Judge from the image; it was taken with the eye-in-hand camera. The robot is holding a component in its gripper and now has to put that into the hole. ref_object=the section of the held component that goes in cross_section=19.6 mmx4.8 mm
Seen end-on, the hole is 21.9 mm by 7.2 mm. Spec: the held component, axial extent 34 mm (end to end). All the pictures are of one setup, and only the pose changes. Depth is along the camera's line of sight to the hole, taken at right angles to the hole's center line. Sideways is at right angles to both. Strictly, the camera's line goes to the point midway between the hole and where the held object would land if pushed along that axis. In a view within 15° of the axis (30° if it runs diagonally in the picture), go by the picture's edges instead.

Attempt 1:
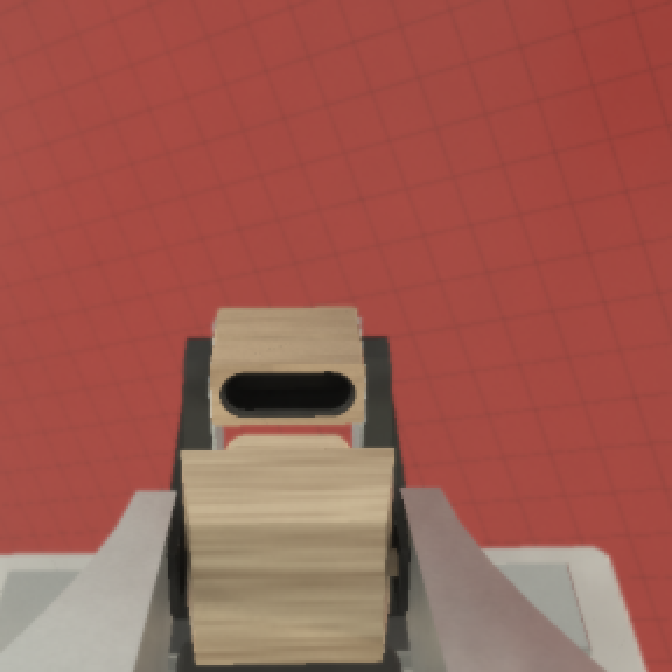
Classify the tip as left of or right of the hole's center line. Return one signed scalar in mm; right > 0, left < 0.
0.0

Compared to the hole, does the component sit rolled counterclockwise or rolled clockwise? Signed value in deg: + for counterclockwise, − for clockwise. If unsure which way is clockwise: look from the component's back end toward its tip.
0

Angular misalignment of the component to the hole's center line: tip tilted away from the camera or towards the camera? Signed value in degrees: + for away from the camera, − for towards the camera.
0

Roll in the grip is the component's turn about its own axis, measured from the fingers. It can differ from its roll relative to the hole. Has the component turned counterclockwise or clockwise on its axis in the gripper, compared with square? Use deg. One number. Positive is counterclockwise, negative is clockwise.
0

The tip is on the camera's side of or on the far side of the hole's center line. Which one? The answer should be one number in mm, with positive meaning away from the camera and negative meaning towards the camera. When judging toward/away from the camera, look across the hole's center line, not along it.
0.0

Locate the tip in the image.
[288, 447]

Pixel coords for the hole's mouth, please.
[287, 394]

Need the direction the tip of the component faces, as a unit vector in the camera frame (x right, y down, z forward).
[-0.02, -0.34, 0.94]

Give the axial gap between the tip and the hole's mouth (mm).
16.1 mm

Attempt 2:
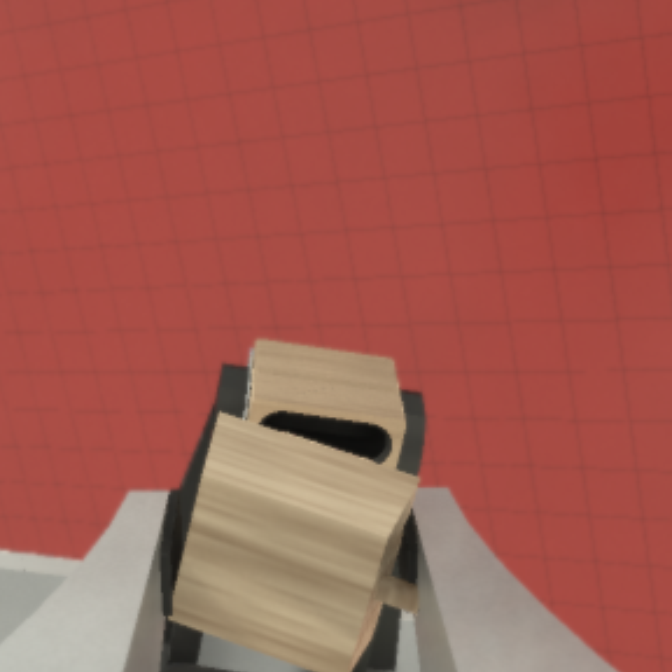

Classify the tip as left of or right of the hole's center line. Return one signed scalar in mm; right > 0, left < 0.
-0.2

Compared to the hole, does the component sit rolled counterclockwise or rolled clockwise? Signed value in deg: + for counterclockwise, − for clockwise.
-3

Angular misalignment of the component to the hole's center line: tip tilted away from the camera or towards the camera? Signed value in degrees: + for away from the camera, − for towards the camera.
+7

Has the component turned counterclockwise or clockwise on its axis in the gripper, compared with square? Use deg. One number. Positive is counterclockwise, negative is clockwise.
-14

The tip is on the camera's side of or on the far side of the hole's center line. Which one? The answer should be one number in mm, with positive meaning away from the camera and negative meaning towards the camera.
-4.3

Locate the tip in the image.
[324, 458]

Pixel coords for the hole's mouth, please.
[324, 439]

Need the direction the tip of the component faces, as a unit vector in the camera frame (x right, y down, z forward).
[0.21, -0.23, 0.95]

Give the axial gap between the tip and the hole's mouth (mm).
12.1 mm

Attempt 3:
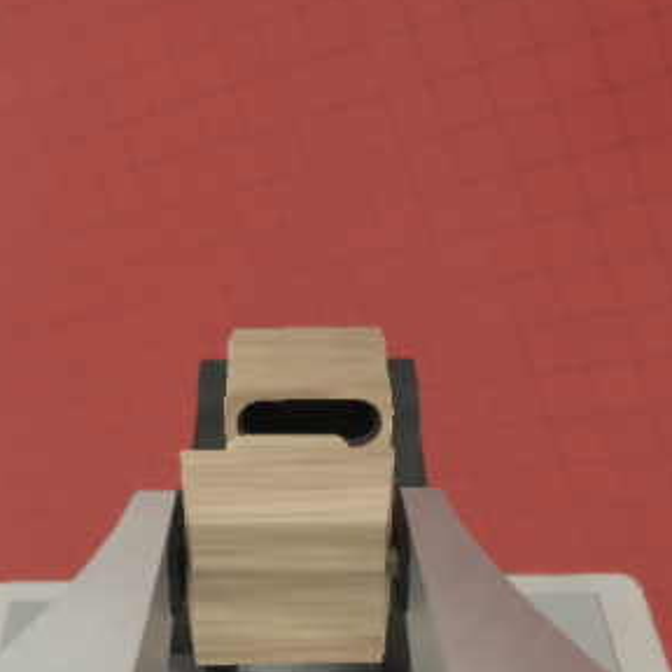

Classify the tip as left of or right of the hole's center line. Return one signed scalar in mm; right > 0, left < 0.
-3.6

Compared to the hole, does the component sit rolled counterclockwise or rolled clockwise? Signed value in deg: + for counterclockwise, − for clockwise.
0

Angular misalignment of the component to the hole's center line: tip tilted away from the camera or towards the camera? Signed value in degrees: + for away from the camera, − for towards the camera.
0

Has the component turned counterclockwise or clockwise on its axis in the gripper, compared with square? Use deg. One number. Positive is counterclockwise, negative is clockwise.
0

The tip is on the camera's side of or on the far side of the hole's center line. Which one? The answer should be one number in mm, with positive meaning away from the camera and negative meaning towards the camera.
+1.6

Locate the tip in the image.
[288, 447]

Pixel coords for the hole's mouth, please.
[309, 423]

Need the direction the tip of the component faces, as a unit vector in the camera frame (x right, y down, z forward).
[-0.02, -0.34, 0.94]

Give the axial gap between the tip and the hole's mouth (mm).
4.2 mm

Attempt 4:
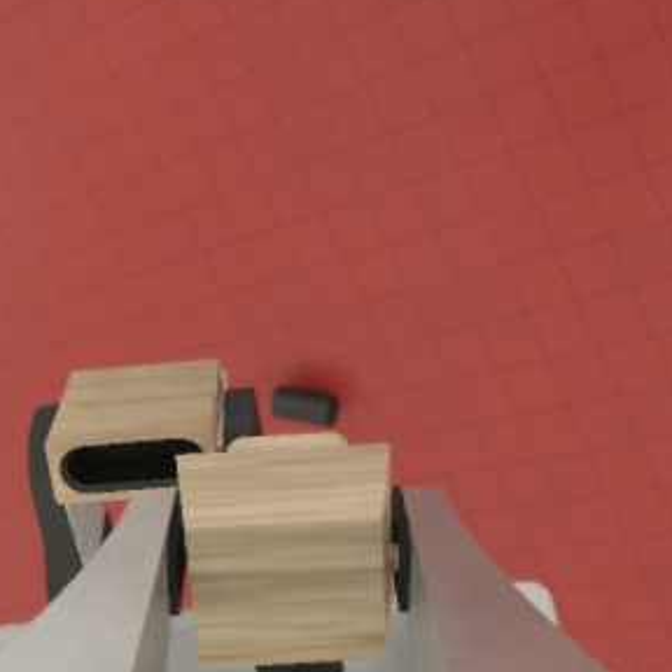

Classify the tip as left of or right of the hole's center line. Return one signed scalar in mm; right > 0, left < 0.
+24.2

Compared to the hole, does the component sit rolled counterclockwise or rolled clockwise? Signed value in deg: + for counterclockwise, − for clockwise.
-2

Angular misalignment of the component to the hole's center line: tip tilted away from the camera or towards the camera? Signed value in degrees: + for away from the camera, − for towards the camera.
0

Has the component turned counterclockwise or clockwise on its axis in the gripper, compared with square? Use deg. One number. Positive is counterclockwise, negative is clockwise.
+3

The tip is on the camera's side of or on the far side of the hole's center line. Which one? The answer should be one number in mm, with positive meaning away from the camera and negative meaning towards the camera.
-6.5

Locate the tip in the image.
[287, 447]

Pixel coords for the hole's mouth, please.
[133, 466]

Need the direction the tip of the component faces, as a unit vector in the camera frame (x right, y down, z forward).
[-0.02, -0.34, 0.94]

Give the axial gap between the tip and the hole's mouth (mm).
0.2 mm

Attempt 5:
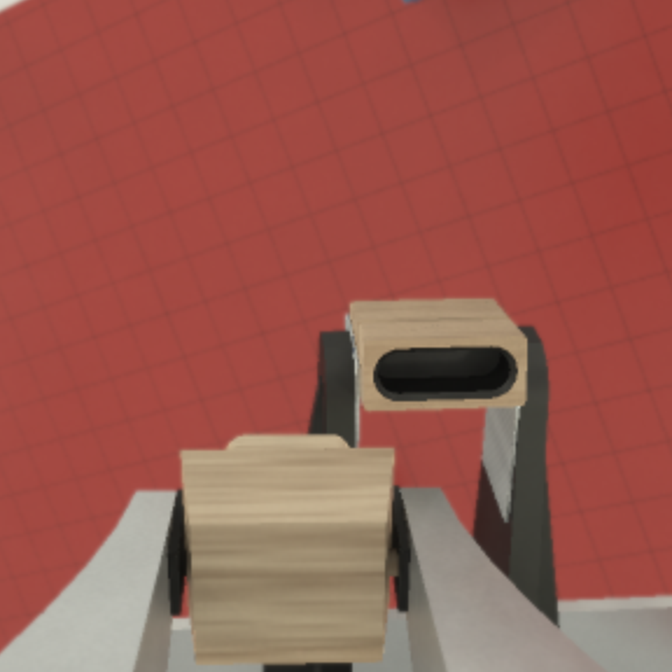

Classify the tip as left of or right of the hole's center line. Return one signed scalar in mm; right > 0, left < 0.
-27.9

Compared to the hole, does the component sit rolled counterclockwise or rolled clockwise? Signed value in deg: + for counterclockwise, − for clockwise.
0

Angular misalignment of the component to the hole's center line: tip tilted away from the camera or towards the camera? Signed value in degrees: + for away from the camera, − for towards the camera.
-8

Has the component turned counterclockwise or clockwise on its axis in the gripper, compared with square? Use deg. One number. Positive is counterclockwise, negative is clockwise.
0

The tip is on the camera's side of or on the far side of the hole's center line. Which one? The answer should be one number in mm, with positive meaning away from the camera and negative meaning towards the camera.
+2.5

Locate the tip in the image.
[288, 447]

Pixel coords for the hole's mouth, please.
[445, 373]

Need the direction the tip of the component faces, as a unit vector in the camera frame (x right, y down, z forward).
[-0.02, -0.34, 0.94]

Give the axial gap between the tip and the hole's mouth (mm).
3.1 mm

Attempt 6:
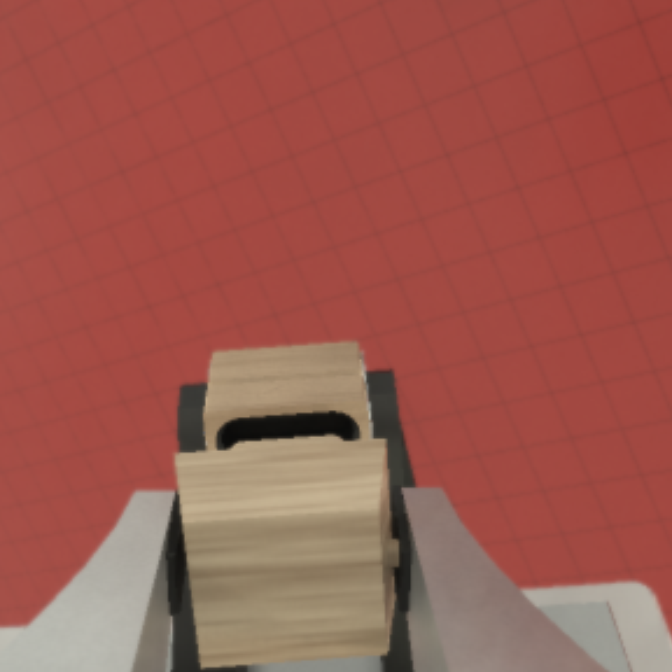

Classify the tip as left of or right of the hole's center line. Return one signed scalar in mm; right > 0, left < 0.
0.0

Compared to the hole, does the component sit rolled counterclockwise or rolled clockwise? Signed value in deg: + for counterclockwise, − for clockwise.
0

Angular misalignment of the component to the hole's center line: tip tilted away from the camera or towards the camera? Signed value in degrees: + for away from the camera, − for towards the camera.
0

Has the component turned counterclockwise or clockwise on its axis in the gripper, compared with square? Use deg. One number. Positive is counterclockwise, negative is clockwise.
+4

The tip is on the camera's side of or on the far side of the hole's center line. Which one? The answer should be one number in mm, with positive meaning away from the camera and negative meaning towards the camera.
-0.1

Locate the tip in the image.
[287, 451]

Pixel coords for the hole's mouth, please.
[287, 438]

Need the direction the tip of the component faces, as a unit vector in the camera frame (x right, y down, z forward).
[-0.02, -0.30, 0.95]

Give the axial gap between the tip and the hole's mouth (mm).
3.8 mm

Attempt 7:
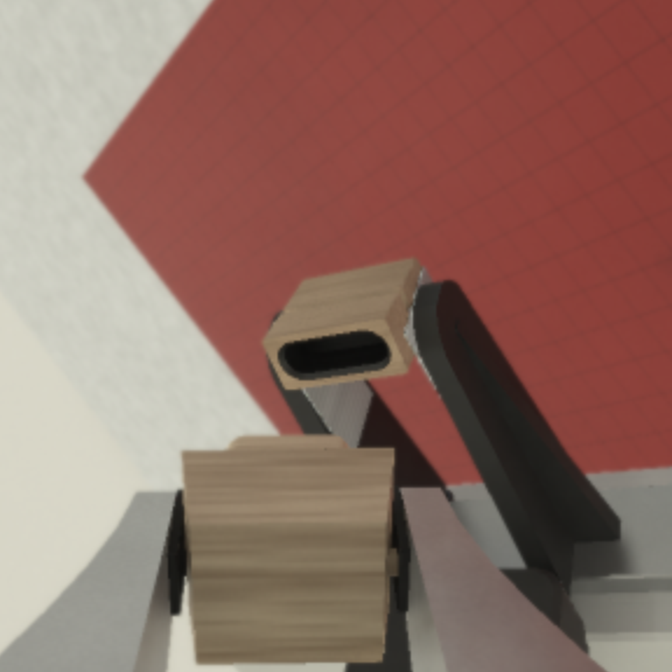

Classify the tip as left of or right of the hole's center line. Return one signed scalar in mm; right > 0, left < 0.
+0.9

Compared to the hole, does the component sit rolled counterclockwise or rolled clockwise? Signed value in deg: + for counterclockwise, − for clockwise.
-23

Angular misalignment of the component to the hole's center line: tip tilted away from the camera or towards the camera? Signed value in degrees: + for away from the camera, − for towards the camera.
+17

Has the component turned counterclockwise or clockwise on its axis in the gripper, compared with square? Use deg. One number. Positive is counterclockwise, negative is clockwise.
0

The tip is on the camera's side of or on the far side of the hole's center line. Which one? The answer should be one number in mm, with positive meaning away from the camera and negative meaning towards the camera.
-5.8

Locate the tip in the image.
[288, 447]

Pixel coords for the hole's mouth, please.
[333, 356]

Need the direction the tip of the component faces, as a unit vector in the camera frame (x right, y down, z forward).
[-0.02, -0.34, 0.94]

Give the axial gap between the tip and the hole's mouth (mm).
30.9 mm

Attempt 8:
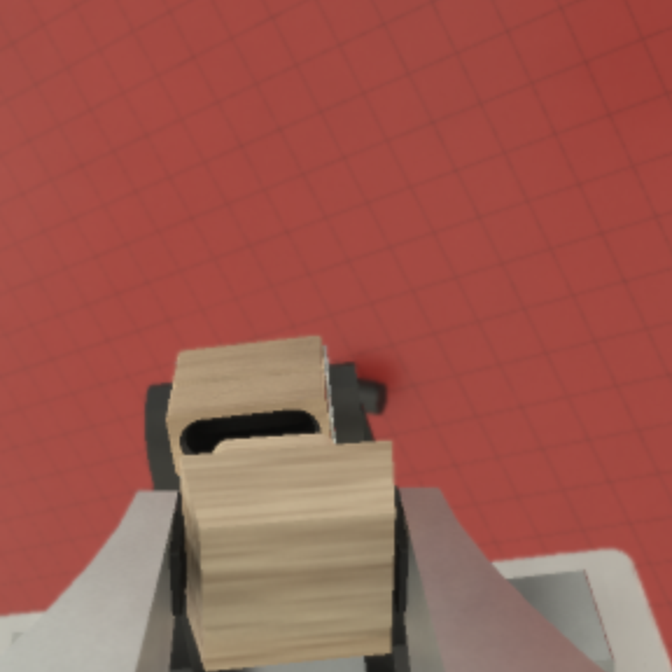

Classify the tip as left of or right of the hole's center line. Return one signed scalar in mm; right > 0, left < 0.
+3.9

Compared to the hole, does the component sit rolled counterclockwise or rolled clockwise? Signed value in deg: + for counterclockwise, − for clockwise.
-7

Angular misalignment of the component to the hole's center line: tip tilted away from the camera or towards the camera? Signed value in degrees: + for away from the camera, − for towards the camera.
+1

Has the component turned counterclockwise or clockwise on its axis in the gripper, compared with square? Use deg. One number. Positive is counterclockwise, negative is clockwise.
0

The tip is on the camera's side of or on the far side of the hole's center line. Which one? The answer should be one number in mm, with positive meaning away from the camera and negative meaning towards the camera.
-3.0

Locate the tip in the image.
[273, 448]

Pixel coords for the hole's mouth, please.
[250, 437]

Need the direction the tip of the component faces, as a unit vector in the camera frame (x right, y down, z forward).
[-0.13, -0.33, 0.94]

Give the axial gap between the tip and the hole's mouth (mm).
7.6 mm
